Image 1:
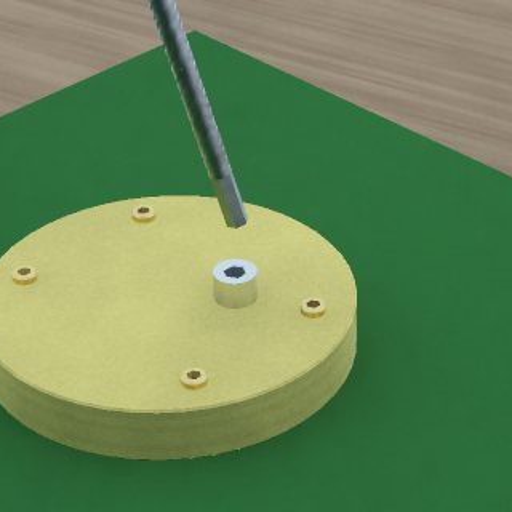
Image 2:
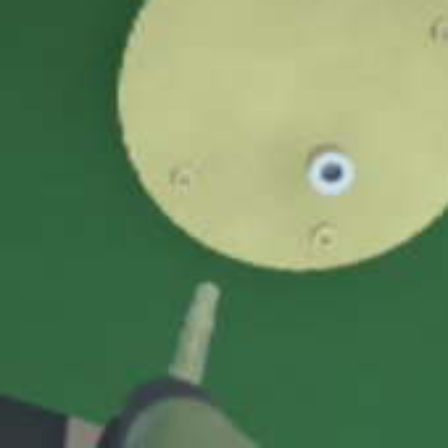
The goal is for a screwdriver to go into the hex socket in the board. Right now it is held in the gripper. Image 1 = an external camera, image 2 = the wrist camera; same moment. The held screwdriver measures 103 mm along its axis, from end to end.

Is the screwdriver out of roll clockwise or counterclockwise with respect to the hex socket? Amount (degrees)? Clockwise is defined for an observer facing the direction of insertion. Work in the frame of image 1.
Hard to tell from this view: somewhere between 32 degrees clockwise and 2 degrees clockwise. A closer look or another angle would help.
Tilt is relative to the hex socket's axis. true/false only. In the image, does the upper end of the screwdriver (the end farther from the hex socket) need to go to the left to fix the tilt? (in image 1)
false
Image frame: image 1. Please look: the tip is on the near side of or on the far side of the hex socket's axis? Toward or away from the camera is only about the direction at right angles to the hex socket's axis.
Near side
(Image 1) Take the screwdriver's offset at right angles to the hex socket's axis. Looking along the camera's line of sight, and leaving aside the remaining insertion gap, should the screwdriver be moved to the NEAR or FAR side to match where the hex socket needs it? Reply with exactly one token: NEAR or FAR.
FAR
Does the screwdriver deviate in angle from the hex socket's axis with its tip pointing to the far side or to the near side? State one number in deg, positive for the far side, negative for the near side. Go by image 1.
1
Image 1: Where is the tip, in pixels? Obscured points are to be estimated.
[237, 223]
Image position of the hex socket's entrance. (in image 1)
[234, 271]
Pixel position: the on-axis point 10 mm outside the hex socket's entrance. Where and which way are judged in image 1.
[233, 225]
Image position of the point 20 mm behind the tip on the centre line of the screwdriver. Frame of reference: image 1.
[202, 120]
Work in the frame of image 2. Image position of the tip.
[207, 292]
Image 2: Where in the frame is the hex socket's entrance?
[331, 173]
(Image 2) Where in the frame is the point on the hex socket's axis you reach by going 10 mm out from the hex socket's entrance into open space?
[340, 193]
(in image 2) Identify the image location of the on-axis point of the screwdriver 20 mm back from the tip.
[197, 330]
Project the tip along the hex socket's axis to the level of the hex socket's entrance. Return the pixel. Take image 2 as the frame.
[202, 225]
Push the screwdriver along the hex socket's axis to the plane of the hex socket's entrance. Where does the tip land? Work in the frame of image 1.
[242, 354]
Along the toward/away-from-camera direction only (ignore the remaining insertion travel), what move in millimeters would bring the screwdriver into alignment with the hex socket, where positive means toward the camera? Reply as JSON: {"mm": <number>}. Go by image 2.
{"mm": 4}
